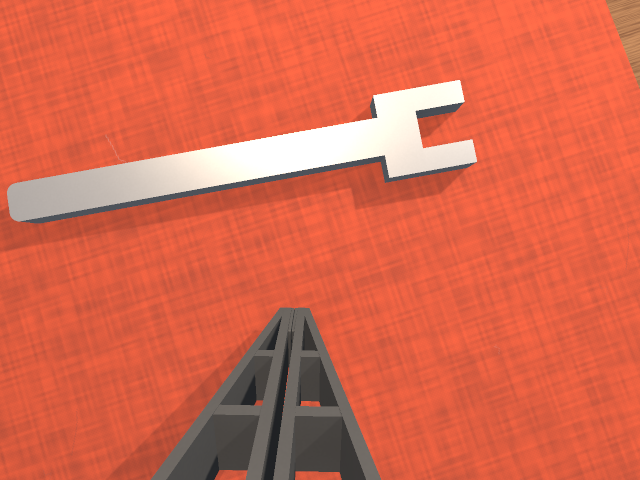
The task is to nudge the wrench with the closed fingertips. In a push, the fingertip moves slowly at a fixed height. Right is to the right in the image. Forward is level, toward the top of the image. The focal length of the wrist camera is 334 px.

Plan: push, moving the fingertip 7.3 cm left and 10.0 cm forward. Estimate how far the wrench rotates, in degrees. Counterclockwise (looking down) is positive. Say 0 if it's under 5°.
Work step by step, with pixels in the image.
The push goes from (294, 325) to (124, 88).
In the image, it goes mostly up.
The center of mass is at (263, 161).
The push's line passes left of the center of mass.
Pushing up, left of the center of mass, turns it clockwise.
Answer: -29

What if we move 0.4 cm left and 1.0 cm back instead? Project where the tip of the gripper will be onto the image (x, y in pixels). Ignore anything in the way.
(285, 348)

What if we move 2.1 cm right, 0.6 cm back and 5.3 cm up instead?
(363, 390)
